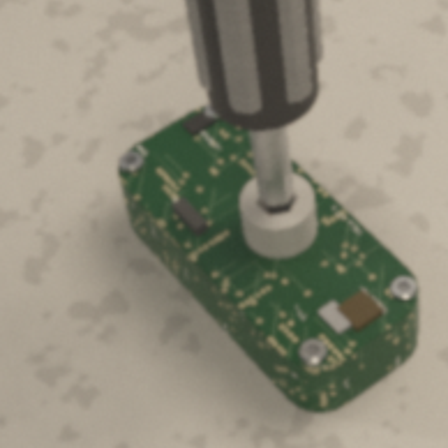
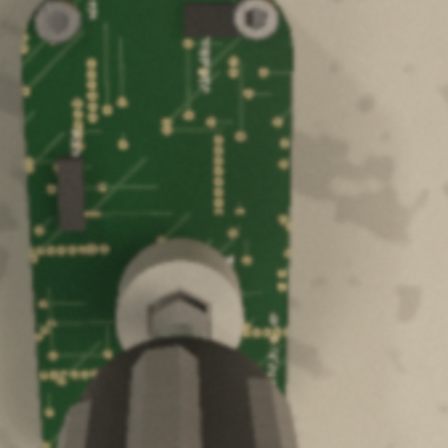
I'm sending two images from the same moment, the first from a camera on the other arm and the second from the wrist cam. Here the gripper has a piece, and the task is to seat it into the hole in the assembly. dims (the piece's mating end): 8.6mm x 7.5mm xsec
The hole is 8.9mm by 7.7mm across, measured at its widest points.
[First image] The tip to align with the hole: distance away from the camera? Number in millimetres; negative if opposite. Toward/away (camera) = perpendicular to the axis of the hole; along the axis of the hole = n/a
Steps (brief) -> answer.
The first image: tip at [276, 194], hole at [276, 199]
The second image: tip at [179, 327], hole at [179, 321]
Let g be the gap along the axis, d the offset away from the first image's camera, and s the offset to the right in the first image
s ≈ 0.0 mm
In the first image it looks 1.4 mm out along the axis: 0.64 g + 0.77 d = 1.4
In the second image it looks 0.8 mm out along the axis: 0.34 g - 0.79 d + 0.5 s = 0.8
Solving: g = 2.2 mm, d = 0.0 mm
Final answer: 0.0
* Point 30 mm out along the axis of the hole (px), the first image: [266, 115]
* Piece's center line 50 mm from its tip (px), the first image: [257, 44]
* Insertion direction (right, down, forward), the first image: [0.06, 0.62, 0.78]
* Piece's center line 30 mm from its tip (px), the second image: [180, 413]
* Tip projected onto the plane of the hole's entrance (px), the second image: [179, 321]
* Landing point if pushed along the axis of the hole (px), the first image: [277, 200]
